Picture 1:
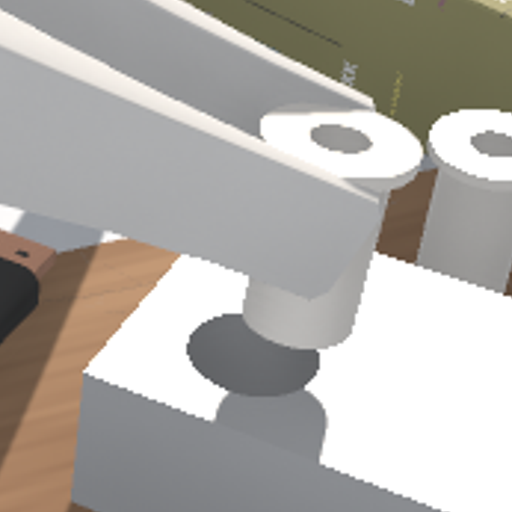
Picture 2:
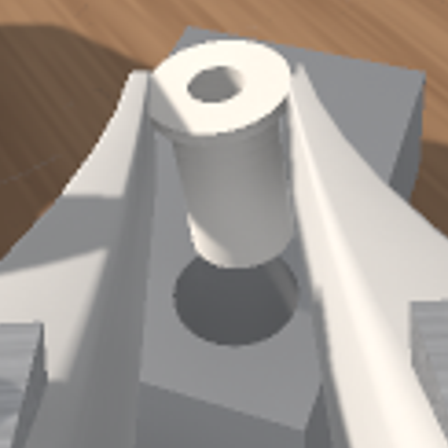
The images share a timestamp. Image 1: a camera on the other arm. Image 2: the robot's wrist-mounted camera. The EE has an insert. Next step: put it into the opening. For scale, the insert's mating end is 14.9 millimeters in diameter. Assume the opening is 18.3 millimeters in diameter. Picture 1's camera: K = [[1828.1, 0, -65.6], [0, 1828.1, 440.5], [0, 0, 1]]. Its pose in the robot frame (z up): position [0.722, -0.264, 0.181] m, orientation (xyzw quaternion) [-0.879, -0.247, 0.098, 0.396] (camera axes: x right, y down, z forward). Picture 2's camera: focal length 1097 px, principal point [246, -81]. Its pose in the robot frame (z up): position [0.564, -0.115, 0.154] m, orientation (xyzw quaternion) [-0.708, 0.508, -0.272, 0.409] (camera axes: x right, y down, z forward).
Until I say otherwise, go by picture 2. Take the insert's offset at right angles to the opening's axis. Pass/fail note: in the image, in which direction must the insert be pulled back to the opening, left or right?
Left
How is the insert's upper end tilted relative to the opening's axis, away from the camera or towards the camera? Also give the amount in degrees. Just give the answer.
away, 3 degrees
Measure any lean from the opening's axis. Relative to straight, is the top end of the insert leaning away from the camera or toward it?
It leans 3 degrees away from the camera.
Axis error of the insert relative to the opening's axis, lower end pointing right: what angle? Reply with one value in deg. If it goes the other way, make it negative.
+6
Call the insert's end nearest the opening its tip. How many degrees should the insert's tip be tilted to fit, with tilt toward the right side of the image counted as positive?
-6°
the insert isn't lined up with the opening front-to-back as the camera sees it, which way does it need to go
forward, toward the camera
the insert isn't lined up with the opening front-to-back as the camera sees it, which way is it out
back, away from the camera
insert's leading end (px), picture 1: [297, 318]
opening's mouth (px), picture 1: [253, 353]
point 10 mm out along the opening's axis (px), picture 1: [263, 295]
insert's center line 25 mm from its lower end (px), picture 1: [338, 149]
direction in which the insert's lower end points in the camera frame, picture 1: [-0.08, 0.80, 0.59]
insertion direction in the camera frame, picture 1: [-0.02, 0.74, 0.67]
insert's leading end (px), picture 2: [243, 229]
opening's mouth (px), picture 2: [236, 292]
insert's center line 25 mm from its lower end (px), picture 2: [218, 93]
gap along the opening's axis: 7.9 mm
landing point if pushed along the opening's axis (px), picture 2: [244, 266]
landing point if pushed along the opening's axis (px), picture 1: [288, 364]
